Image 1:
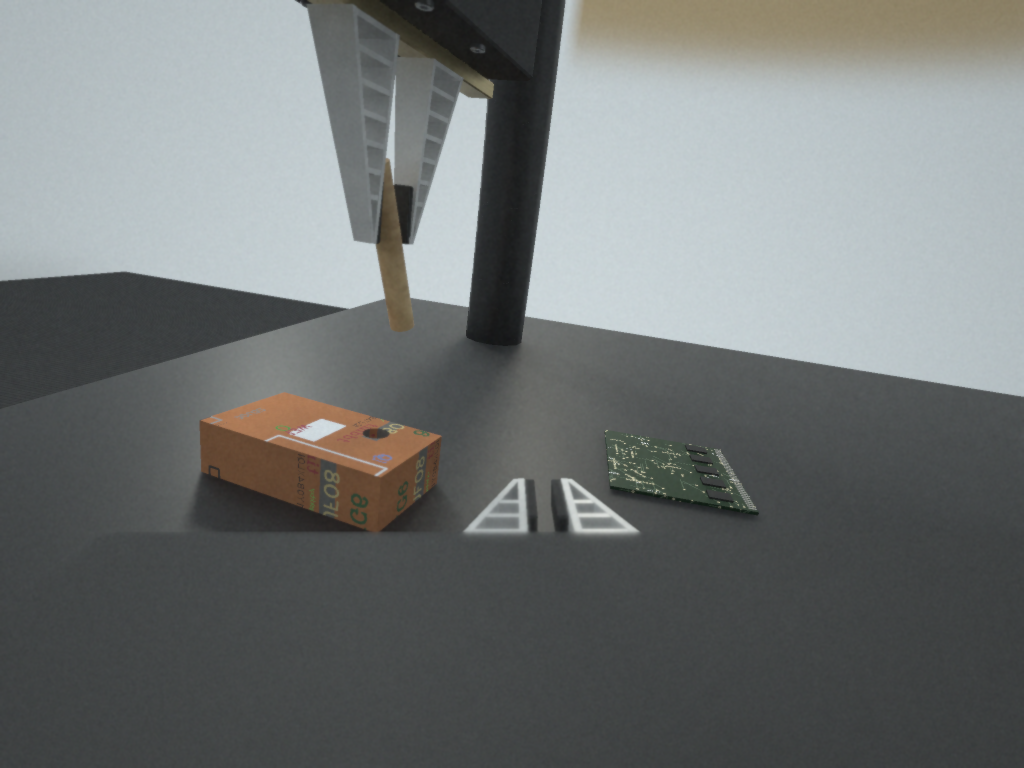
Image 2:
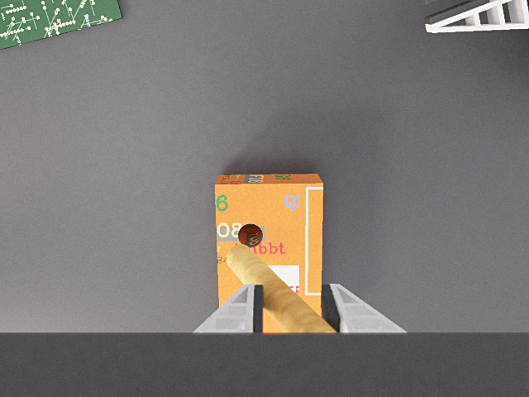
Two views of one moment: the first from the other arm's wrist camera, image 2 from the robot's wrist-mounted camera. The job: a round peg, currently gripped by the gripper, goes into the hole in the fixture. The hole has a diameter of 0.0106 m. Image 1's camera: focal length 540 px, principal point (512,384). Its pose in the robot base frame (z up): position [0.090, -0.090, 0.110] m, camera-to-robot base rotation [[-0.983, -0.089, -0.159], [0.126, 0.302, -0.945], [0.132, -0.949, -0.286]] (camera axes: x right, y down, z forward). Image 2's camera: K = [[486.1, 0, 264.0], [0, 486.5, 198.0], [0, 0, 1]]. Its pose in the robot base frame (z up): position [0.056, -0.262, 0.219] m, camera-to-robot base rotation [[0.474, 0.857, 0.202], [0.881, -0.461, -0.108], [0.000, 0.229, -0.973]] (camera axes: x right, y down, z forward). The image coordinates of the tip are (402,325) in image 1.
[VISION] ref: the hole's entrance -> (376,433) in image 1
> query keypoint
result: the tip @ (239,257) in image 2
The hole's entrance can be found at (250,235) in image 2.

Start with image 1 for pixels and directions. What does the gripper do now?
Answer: Swing the round peg's tail end 12° right and 18° away from the camera, pivoting on its tip. Shift the round peg 7.1 mm left and 1.7 mm away from the camera. Then guide it straight in.
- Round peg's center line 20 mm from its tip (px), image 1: (394,277)
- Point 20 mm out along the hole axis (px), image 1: (379,386)
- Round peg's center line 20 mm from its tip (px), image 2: (261,280)
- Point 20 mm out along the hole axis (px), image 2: (248,251)
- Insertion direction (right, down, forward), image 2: [0.00, -0.23, 0.97]
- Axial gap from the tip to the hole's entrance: 45.3 mm
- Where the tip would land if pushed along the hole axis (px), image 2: (244,219)
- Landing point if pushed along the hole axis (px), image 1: (394,435)
